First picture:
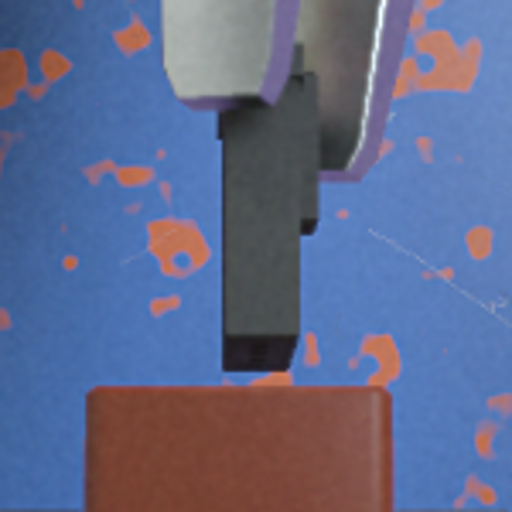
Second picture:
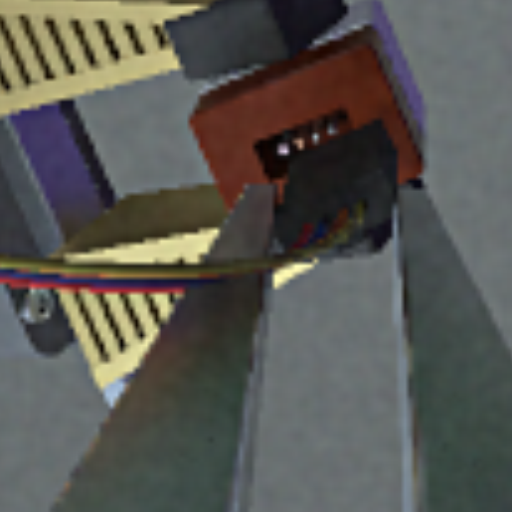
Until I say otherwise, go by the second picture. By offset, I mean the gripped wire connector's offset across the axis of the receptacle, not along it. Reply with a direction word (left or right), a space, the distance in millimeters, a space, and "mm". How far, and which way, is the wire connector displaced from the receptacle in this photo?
right 4 mm
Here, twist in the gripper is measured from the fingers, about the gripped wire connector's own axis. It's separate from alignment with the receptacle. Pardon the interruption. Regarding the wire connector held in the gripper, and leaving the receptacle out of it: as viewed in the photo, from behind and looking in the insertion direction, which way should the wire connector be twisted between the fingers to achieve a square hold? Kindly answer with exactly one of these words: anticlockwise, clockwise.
clockwise
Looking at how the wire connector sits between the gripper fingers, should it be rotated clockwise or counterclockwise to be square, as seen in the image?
Clockwise
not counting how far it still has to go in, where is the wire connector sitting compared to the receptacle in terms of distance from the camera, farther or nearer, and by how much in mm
nearer, 1 mm
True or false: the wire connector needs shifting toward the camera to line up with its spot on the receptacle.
False
